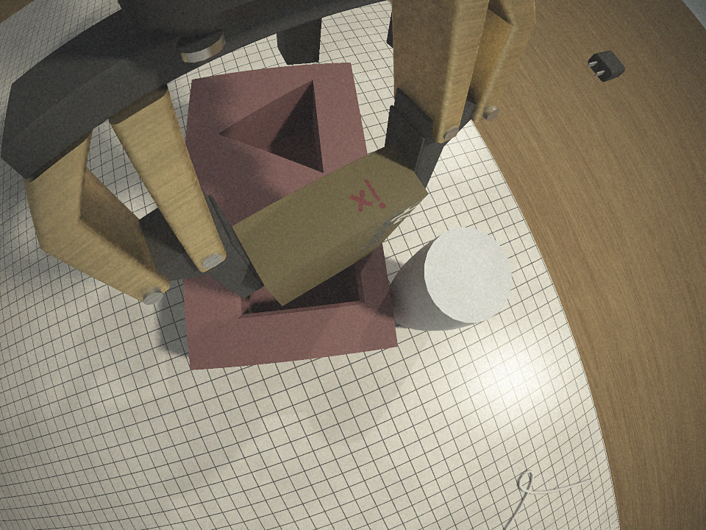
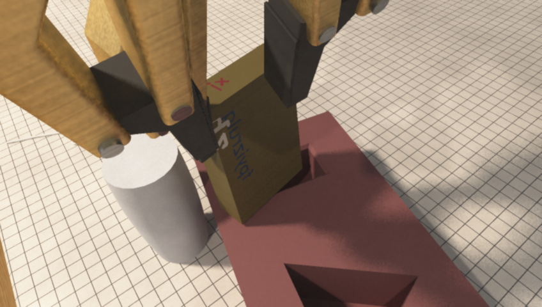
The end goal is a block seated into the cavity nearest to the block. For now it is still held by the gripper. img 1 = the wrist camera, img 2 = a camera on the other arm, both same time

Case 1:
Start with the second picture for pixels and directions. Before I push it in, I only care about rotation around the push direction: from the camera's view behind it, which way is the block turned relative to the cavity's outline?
Counterclockwise
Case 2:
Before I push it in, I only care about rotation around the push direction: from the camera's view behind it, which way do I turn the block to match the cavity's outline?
Clockwise
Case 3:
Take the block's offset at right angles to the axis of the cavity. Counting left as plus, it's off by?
8 mm
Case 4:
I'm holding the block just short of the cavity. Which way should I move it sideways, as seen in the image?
Right.
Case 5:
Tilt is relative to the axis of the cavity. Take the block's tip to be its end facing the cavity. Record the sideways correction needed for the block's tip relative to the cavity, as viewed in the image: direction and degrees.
Left, 3°
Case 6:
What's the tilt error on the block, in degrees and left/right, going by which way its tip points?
3° right
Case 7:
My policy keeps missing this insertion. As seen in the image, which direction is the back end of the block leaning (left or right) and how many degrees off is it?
Left, 3 degrees
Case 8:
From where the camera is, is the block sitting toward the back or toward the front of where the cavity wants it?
front
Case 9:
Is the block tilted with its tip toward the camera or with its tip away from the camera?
It's tilted 2° with its tip toward the camera.
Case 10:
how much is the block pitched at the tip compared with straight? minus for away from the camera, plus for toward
+2°
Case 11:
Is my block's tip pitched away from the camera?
No.
